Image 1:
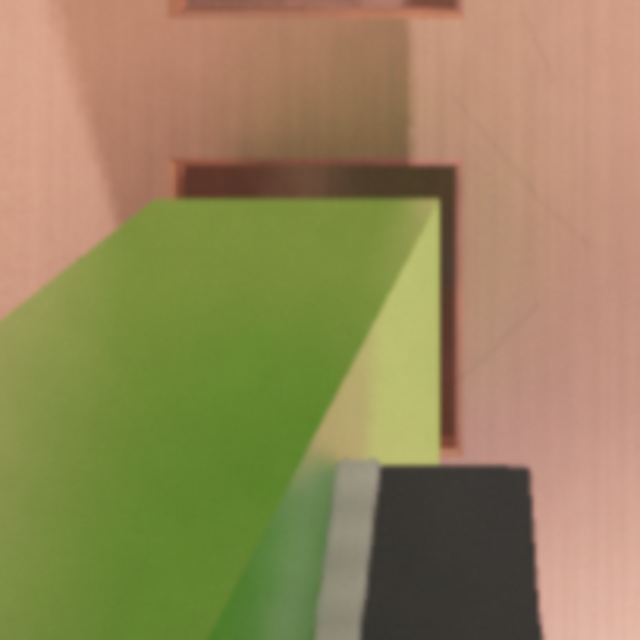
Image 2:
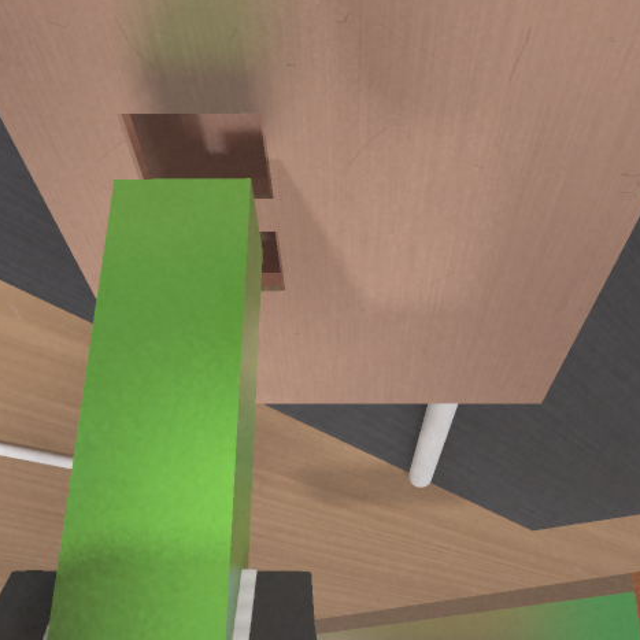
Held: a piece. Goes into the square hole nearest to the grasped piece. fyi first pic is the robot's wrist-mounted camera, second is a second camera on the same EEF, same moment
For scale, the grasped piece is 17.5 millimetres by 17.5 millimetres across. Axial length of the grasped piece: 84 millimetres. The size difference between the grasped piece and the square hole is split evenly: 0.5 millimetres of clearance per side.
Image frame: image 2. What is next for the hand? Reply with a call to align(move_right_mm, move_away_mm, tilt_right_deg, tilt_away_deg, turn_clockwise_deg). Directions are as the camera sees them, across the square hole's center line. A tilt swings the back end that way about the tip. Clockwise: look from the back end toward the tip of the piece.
align(0.2, 0.1, 0, 0, 0)
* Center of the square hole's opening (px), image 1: [314, 307]
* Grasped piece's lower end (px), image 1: [296, 342]
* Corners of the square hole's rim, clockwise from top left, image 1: [174, 165], [456, 165], [455, 450], [173, 449]
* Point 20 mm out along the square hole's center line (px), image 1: [269, 378]
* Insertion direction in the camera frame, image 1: [0.01, 0.03, 1.00]
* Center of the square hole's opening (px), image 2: [200, 159]
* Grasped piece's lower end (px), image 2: [193, 217]
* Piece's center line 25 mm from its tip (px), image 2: [177, 386]
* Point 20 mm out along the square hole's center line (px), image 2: [188, 281]
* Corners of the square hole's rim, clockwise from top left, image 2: [120, 116], [259, 115], [270, 197], [148, 197]
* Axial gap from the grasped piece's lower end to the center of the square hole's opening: 10.0 mm
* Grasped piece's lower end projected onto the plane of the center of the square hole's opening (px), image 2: [198, 158]
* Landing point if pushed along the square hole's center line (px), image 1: [317, 309]
